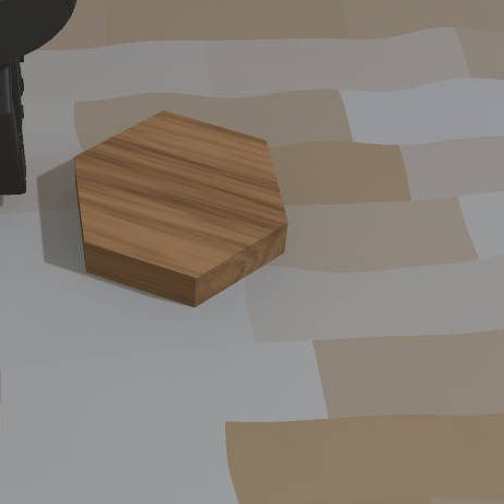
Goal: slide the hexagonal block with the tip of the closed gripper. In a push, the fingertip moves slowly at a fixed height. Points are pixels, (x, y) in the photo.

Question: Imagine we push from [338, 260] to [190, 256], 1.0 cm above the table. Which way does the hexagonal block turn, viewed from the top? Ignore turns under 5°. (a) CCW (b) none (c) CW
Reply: c
